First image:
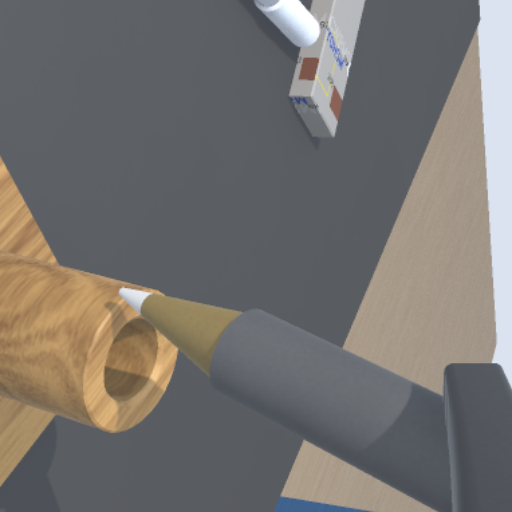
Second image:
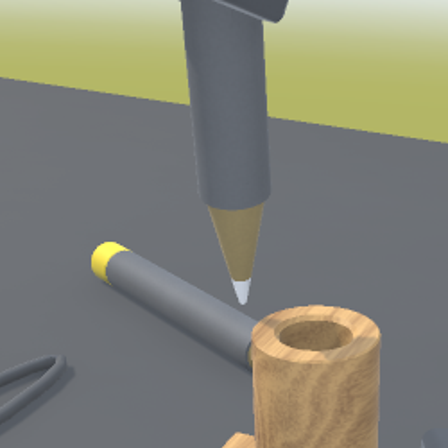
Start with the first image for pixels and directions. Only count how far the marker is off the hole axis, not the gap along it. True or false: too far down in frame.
False

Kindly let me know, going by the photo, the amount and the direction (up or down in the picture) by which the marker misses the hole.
Up, 10 mm

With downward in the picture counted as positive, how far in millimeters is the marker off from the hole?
-10 mm

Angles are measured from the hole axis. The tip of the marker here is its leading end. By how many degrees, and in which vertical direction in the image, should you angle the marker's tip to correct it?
10° down

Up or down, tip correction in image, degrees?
Down 10°

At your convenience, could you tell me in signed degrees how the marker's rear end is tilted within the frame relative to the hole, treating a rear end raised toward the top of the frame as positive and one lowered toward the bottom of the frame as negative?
-10°

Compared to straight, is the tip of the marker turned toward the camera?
No

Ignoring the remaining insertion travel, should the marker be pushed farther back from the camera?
Yes.

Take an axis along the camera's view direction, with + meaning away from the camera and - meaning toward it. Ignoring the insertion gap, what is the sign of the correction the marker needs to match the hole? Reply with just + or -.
+
